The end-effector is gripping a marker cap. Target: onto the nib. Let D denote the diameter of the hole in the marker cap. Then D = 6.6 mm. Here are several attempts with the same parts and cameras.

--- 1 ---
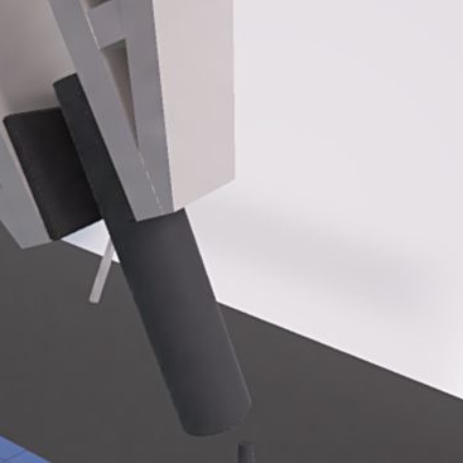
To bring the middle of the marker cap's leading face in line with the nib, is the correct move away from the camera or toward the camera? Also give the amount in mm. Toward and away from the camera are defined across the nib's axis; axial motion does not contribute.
toward, 2 mm
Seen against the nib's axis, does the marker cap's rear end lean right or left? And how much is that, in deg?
left, 16.2°
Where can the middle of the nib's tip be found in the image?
(245, 443)

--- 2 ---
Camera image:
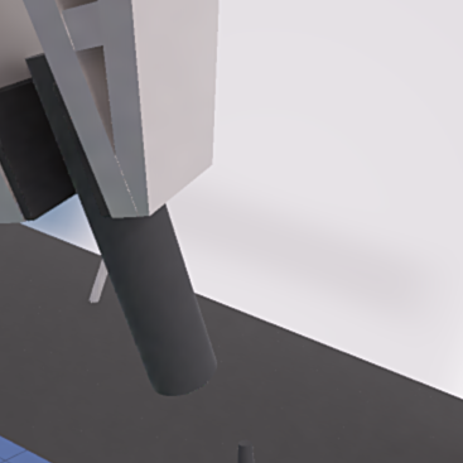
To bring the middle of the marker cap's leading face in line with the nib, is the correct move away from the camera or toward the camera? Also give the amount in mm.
toward, 9 mm
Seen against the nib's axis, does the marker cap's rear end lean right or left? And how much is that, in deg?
left, 13.3°
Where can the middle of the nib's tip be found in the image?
(245, 443)
